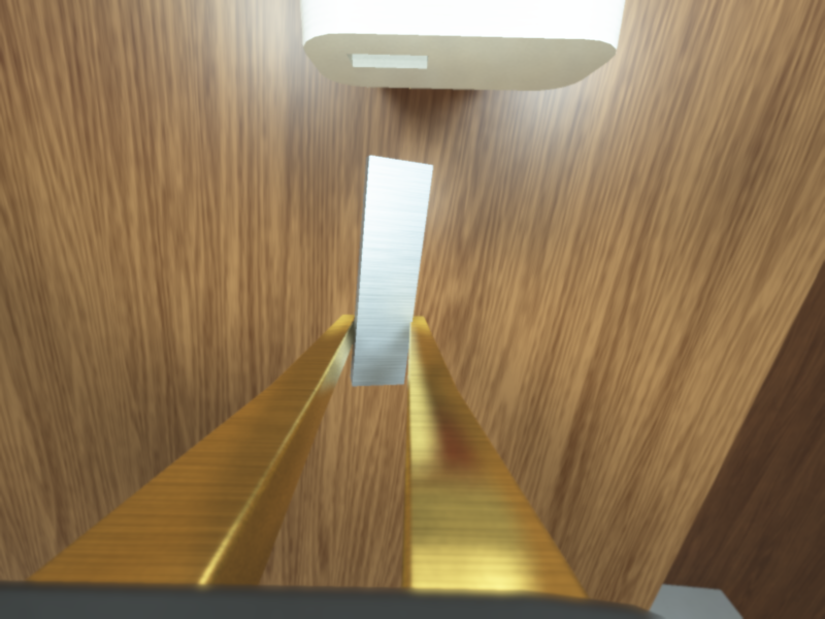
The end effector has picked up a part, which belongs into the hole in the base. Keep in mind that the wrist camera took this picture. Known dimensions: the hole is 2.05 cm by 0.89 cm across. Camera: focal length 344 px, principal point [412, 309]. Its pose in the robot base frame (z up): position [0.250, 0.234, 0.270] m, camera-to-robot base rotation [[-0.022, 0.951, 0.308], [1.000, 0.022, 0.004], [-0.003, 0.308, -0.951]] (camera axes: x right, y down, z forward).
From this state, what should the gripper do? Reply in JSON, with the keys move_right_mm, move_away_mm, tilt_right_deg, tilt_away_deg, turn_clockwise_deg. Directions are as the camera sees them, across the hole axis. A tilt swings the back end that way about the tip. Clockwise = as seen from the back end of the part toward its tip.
{"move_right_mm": -3.1, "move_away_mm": 0.8, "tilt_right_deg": 6, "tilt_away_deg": -1, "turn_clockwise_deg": -16}
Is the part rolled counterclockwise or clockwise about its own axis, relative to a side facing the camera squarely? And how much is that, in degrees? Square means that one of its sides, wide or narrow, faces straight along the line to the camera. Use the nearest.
13° clockwise
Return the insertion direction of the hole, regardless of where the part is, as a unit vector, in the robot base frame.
[-1.00, 0.00, 0.00]
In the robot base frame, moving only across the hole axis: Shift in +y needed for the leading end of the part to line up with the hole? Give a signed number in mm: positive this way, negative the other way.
-3
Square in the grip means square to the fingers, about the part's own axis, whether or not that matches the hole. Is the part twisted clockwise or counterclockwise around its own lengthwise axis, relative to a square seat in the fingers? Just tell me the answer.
clockwise
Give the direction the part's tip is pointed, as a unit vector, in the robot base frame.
[-0.99, 0.10, 0.02]
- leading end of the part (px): [399, 161]
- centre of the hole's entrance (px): [388, 61]
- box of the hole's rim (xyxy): [346, 53, 428, 68]
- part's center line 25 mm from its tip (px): [390, 248]
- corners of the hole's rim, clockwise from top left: [346, 53], [428, 55], [426, 68], [352, 66]
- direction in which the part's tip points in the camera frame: [0.12, -0.94, -0.32]
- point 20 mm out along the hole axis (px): [388, 144]
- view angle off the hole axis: 72°
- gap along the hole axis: 24 mm
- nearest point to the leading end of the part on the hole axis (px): [388, 161]
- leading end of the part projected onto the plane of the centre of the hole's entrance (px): [400, 61]
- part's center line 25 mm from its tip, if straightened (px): [398, 249]
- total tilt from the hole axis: 6°
